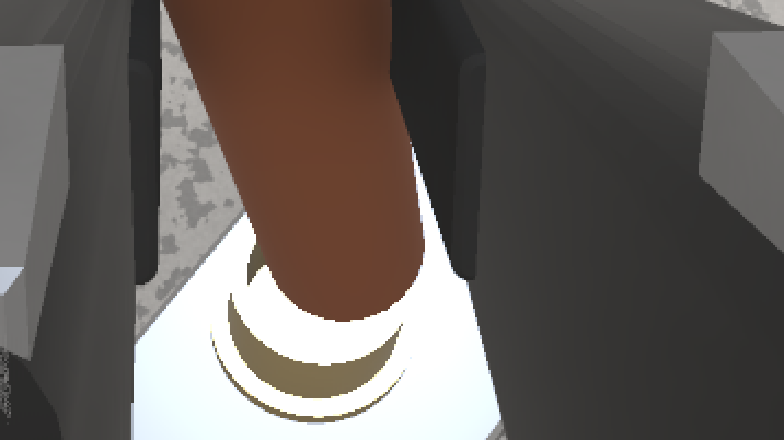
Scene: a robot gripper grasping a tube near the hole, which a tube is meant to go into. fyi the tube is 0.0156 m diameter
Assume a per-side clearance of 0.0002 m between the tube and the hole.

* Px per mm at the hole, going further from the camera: 8.7
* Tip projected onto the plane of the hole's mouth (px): (332, 300)
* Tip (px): (344, 245)
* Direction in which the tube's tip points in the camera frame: [0.21, 0.41, 0.89]
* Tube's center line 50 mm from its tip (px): (282, 13)

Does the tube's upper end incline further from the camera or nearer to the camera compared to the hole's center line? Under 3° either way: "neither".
neither

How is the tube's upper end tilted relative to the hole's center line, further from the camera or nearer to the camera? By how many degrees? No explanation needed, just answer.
Nearer, 2°
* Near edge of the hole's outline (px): (306, 344)
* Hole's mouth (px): (320, 275)

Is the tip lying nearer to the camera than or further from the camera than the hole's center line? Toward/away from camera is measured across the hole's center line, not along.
Nearer

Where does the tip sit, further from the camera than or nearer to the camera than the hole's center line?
Nearer
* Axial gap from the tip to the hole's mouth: 17.2 mm
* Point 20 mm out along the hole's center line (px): (333, 207)

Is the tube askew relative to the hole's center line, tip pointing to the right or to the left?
Right

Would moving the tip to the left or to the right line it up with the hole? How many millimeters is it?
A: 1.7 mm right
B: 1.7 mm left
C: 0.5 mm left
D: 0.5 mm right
B

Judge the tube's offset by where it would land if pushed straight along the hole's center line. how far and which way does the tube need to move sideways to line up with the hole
1.7 mm left
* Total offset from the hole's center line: 3.1 mm
